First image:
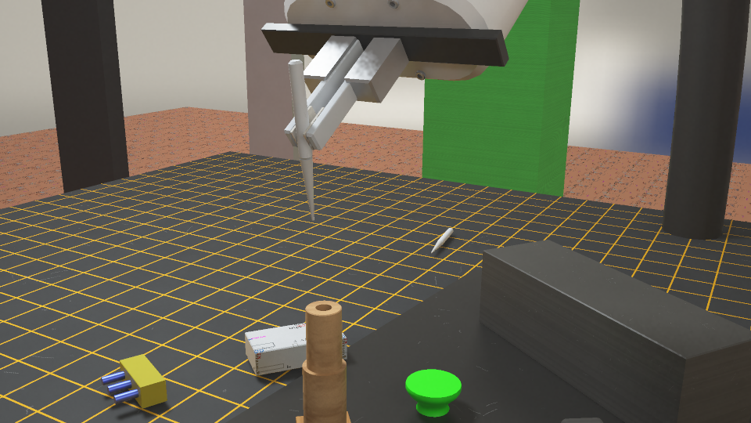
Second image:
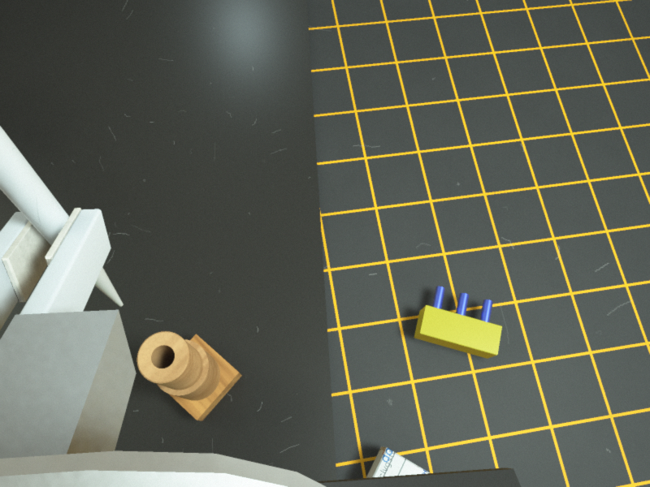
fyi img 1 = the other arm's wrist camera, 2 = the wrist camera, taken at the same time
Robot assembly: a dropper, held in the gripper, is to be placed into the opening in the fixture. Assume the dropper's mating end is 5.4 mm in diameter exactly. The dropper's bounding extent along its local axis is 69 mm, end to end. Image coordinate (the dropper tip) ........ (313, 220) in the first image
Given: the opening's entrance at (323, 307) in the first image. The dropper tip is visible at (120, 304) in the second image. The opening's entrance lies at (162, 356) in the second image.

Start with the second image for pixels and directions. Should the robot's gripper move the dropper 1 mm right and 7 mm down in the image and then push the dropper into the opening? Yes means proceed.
No. Tilt the dropper's tail end 8.3° down in the image, pivoting on its tip. Then make that move, and slide it straight in.
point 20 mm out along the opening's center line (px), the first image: (323, 266)
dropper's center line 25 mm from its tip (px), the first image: (307, 165)
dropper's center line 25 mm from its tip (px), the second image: (85, 261)
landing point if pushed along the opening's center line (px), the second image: (161, 334)
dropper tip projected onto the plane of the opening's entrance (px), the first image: (314, 313)
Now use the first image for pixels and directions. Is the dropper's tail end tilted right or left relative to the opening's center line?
left
